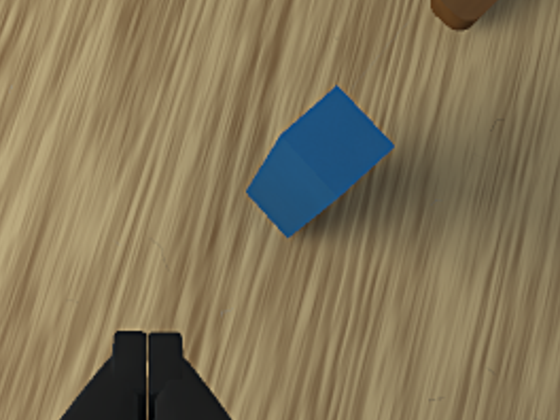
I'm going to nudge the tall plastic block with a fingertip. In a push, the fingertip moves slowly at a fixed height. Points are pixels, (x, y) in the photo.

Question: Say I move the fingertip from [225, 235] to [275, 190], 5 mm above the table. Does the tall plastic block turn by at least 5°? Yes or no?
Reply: Yes
